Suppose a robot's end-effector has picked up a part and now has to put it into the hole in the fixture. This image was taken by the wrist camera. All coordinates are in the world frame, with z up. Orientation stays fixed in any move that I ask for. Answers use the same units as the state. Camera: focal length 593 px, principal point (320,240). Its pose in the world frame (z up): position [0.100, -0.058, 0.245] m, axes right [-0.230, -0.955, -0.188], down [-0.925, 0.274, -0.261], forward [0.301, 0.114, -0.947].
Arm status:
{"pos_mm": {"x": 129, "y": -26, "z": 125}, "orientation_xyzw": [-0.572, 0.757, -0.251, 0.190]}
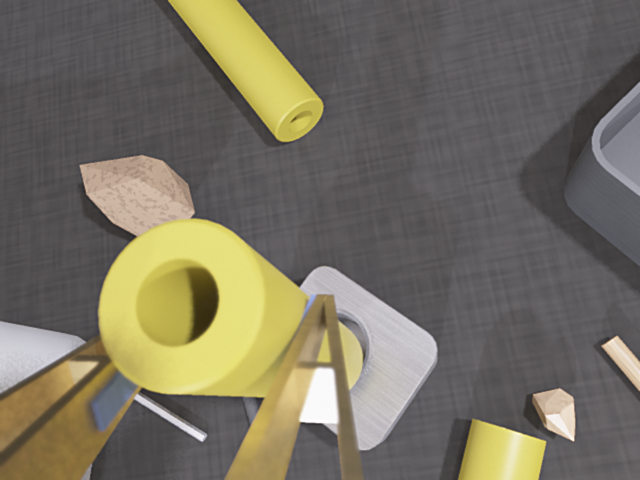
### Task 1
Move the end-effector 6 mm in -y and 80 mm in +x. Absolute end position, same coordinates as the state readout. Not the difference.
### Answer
{"x": 209, "y": -32, "z": 125}
